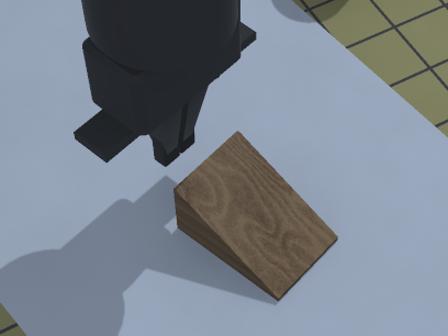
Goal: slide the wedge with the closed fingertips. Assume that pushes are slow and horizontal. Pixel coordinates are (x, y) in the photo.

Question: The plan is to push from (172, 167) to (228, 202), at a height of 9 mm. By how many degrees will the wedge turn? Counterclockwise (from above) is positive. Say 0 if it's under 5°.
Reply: 0
